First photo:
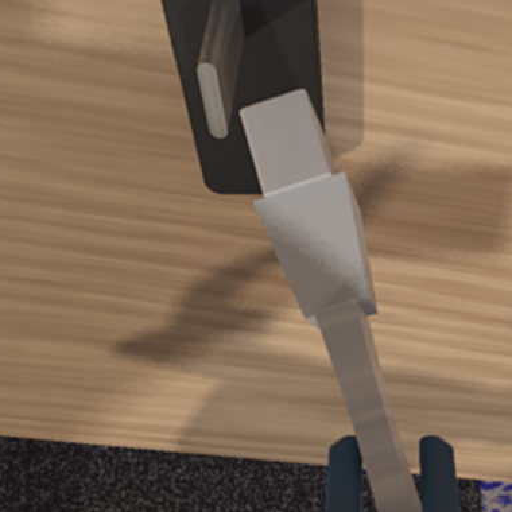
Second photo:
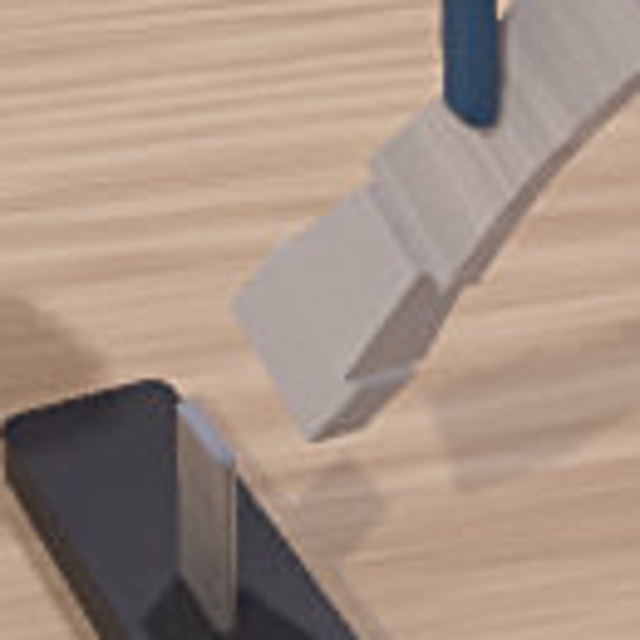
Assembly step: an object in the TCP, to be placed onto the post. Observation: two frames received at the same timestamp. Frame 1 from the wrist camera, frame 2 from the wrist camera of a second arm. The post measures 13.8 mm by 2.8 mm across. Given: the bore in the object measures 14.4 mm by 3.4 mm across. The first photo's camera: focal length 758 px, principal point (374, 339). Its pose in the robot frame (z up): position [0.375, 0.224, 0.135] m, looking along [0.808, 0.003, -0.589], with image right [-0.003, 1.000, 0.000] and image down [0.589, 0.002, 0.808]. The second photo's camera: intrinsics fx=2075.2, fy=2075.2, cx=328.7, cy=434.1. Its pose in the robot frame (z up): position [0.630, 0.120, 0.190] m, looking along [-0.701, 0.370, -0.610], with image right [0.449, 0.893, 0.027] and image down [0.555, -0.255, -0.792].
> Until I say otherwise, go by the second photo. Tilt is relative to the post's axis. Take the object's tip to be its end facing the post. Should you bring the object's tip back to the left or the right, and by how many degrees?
The right, 26°
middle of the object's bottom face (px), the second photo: (296, 367)
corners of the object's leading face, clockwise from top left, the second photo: (226, 304), (286, 292), (365, 430), (306, 446)
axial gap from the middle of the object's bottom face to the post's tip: 6.1 mm
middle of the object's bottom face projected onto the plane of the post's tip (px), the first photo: (289, 102)
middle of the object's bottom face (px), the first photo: (287, 128)

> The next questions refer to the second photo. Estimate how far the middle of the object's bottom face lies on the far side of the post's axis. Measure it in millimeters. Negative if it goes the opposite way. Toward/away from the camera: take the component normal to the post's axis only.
5.0

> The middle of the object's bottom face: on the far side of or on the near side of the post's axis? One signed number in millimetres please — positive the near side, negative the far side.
-5.0
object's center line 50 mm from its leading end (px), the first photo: (383, 450)

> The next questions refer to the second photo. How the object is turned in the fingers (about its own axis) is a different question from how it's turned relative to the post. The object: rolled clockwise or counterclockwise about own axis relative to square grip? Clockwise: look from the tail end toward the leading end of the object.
counterclockwise
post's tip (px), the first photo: (212, 102)
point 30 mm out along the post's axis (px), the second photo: (203, 220)

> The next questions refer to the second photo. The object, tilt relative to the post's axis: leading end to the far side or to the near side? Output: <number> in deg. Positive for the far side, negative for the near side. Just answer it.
17

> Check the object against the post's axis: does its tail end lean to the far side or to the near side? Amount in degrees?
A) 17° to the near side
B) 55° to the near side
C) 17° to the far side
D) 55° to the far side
A
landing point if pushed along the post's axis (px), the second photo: (295, 407)
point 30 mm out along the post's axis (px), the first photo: (184, 244)

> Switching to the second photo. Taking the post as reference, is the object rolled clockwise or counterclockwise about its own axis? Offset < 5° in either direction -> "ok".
counterclockwise

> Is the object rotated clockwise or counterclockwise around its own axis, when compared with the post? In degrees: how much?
counterclockwise, 10°

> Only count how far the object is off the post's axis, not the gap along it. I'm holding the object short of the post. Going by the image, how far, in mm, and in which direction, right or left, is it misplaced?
10.8 mm, right
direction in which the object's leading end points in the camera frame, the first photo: [-0.29, -0.95, 0.16]
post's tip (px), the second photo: (206, 432)

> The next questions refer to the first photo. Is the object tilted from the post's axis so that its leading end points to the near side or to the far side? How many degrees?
near side, 22°

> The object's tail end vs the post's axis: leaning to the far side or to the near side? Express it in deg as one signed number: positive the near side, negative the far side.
-22
